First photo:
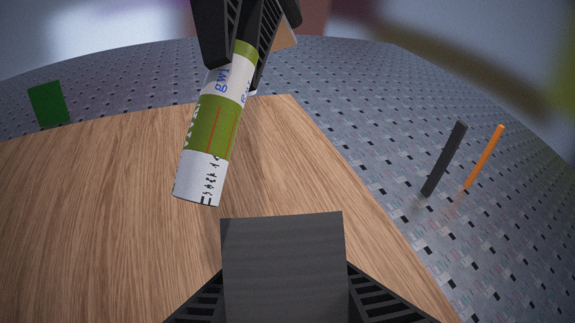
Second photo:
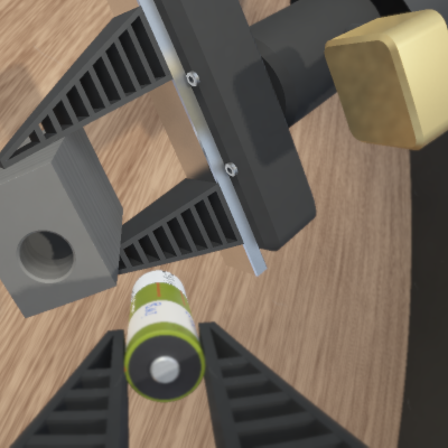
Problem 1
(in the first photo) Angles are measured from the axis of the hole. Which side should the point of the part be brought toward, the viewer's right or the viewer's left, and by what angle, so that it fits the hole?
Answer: The viewer's right, 14.6°
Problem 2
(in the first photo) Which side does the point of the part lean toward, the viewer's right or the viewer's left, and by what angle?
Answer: The viewer's left, 14.6°
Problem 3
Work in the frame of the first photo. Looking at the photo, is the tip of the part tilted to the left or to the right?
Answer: To the left.
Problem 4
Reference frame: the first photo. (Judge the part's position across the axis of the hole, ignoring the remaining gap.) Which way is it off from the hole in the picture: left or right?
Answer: Left
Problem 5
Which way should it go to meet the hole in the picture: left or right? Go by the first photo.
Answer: Right
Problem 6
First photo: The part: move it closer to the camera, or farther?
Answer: Farther
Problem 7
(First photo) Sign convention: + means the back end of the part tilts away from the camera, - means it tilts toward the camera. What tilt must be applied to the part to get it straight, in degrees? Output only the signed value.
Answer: +9.5
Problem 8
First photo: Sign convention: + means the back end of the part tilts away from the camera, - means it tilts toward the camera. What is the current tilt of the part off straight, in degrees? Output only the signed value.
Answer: -9.5
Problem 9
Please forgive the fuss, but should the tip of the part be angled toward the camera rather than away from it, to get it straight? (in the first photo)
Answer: Yes
